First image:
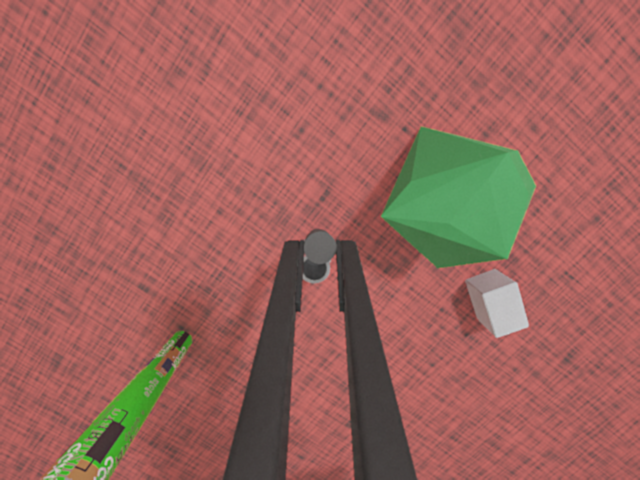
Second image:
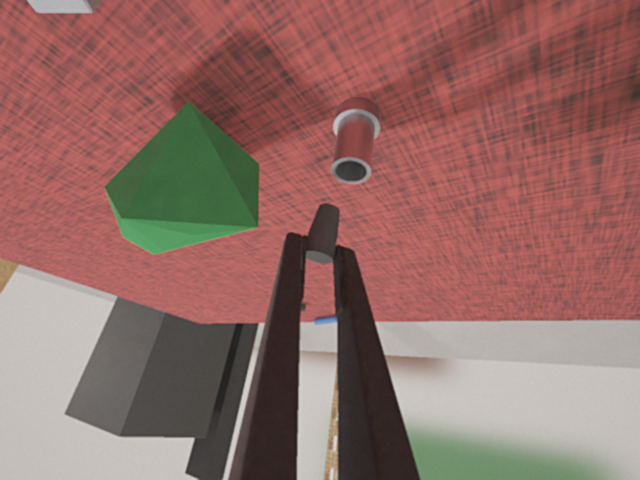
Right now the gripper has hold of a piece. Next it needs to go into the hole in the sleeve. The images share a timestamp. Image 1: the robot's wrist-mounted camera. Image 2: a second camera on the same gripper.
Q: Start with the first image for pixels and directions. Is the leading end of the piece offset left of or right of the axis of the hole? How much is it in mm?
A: 0.8 mm right
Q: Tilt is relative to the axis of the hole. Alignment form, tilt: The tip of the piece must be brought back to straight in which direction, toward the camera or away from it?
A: The tip must be brought back 5.3° toward the camera.
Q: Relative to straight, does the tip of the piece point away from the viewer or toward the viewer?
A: away
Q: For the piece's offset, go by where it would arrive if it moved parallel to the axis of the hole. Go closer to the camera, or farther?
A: Farther.
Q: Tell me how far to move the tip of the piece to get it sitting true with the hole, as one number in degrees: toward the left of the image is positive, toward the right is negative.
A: -3.1°
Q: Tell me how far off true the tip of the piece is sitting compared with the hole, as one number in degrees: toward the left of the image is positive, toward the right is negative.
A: 3.1°
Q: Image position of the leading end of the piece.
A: (317, 238)
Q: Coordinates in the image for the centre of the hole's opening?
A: (314, 268)
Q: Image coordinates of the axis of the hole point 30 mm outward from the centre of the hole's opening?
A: (313, 293)
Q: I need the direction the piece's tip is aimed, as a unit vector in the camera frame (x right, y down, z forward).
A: [-0.06, -0.16, 0.98]
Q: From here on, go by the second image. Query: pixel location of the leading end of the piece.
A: (329, 209)
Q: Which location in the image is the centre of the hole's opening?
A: (350, 171)
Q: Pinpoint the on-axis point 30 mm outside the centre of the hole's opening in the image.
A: (342, 237)
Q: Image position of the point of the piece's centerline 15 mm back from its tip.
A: (321, 239)
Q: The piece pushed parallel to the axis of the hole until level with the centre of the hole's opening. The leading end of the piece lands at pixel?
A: (331, 193)
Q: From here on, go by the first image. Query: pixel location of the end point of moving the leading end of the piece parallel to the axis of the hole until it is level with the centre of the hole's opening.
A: (317, 234)
